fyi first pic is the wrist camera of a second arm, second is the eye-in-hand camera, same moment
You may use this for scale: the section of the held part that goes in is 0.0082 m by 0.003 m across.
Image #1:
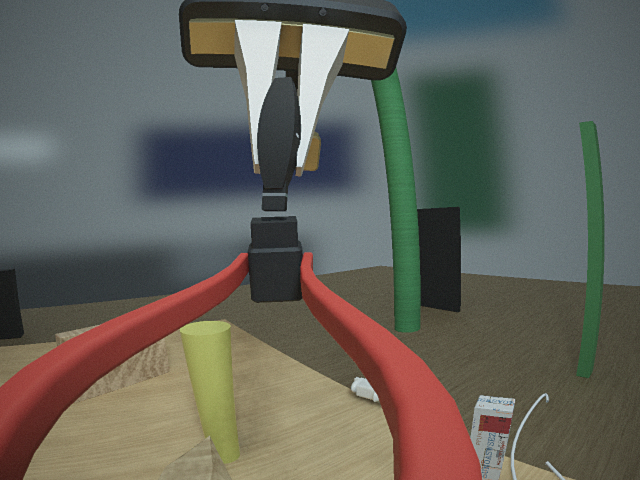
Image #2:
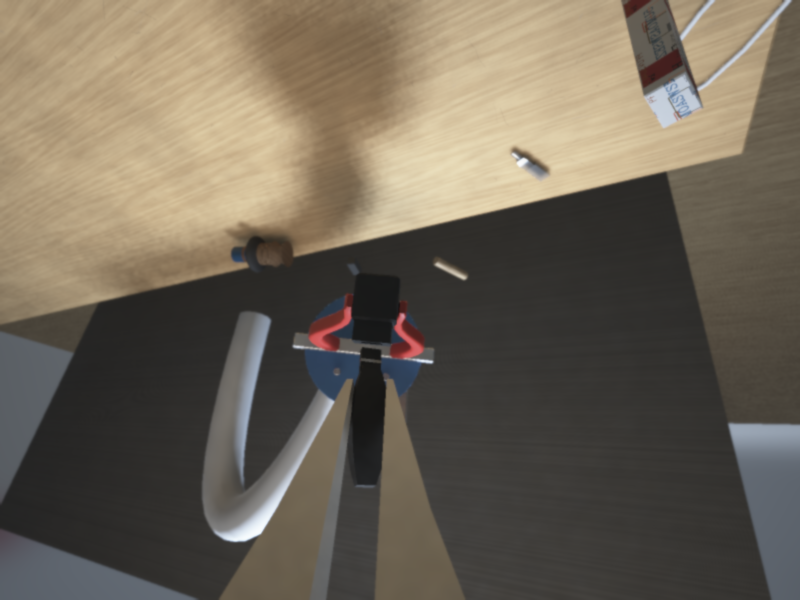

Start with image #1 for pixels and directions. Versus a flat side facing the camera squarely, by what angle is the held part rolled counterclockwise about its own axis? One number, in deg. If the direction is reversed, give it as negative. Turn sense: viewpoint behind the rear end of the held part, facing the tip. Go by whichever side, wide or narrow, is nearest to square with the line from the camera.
-18
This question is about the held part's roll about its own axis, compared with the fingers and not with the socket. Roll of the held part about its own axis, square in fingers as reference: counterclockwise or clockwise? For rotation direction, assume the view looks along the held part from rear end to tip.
clockwise
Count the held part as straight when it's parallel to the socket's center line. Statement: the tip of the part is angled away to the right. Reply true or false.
false
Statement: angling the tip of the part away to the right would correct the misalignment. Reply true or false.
true
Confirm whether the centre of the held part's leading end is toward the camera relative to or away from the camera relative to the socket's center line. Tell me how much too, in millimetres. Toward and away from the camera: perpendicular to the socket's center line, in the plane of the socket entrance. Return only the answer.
away, 1.6 mm
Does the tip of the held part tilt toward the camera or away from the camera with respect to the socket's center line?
toward
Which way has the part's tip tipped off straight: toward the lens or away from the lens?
Toward the lens, by 19°.
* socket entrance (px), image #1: [274, 219]
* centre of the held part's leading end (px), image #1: [274, 210]
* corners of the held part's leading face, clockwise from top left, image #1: [262, 210], [283, 210], [286, 211], [264, 211]
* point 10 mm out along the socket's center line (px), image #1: [273, 190]
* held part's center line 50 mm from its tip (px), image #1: [284, 81]
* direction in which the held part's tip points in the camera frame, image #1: [-0.05, 1.00, -0.08]
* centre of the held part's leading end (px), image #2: [370, 349]
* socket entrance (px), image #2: [371, 343]
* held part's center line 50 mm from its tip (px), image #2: [365, 485]
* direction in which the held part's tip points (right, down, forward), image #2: [0.00, -0.85, 0.53]
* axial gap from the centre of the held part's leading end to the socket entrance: 2.7 mm
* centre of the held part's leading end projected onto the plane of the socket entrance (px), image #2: [371, 342]
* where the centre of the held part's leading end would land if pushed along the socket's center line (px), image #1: [274, 218]
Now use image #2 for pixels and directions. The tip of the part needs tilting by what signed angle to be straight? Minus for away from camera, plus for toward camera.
+19°
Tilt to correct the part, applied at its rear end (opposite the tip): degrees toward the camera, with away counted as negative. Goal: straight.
-19°
